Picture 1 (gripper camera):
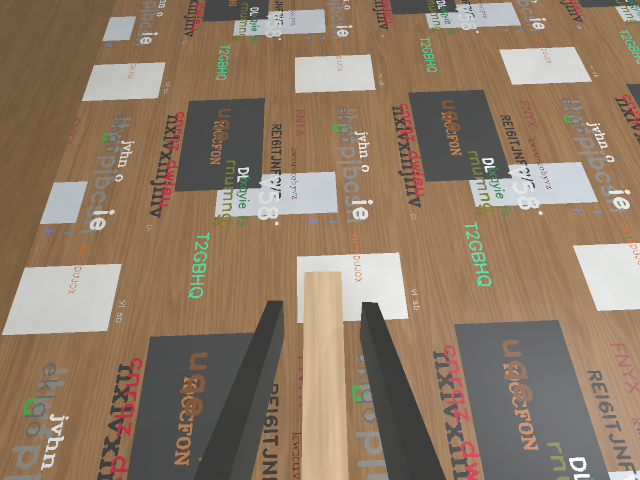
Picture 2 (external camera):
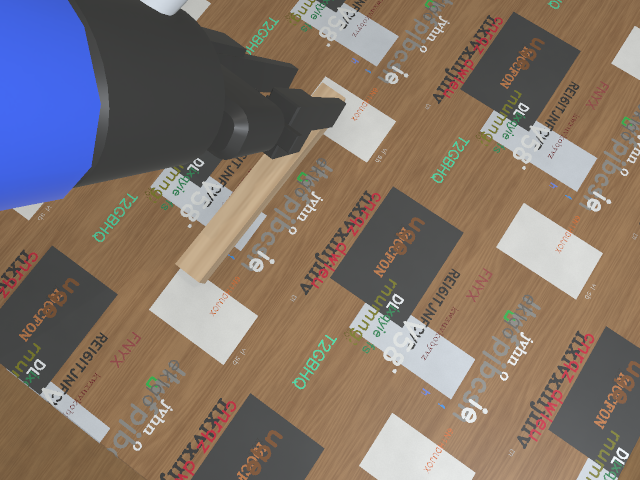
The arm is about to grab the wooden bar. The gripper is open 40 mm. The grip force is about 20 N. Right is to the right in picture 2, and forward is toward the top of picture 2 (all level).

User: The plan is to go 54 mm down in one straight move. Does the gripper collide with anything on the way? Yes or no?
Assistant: Yes
